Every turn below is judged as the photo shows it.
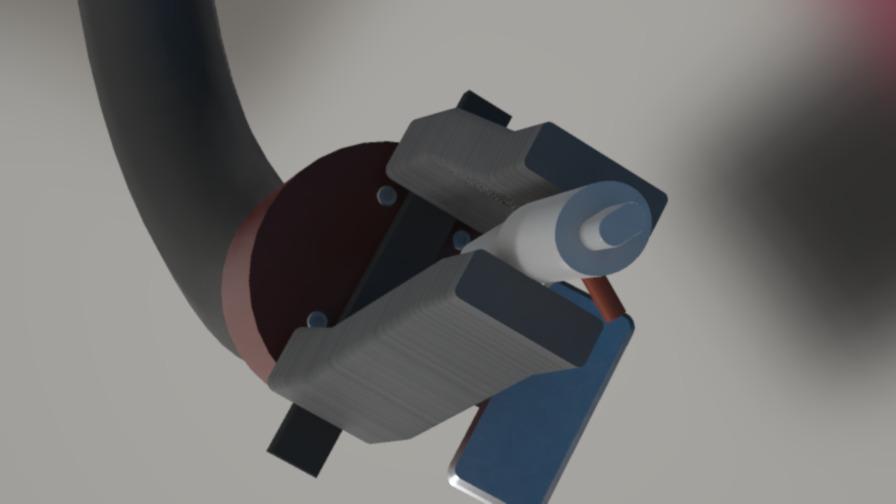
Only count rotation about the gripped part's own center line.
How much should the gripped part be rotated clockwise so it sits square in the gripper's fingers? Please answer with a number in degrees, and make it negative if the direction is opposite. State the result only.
-30
